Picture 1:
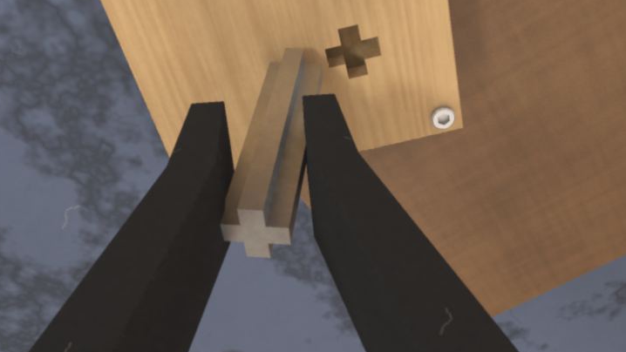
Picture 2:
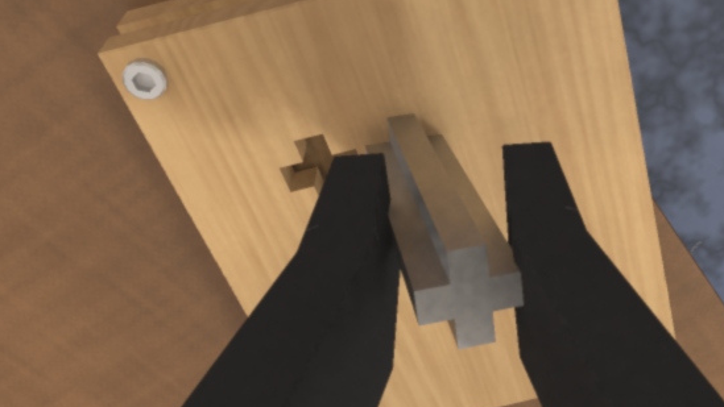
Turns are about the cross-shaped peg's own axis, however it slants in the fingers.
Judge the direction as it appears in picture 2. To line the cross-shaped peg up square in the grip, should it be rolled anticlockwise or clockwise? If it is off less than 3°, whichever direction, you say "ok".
ok

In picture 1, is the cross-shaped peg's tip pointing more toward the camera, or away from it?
away

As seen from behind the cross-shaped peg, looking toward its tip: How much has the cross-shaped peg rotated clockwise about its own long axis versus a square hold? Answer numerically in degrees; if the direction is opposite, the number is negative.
-1
